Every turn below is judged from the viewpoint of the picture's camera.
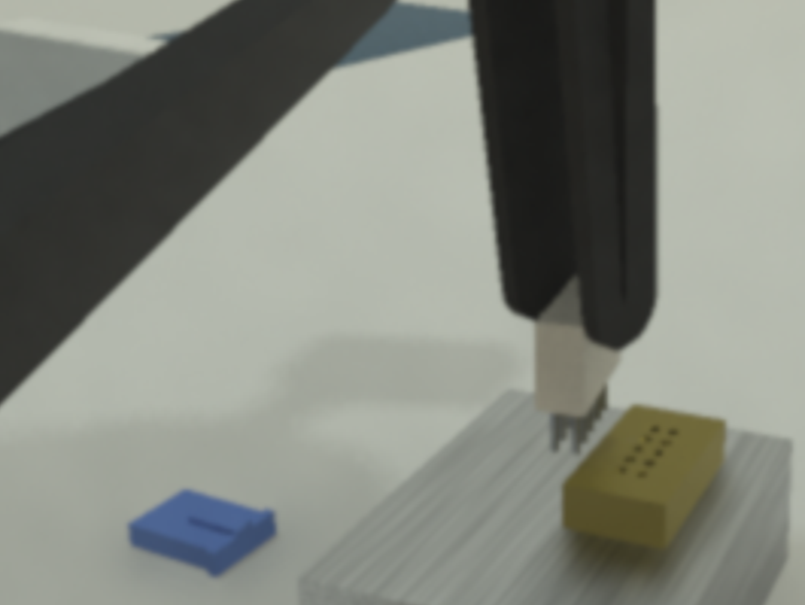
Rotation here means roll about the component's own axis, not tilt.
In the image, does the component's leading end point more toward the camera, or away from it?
away
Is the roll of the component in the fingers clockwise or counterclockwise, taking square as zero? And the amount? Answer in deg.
21.9° counterclockwise
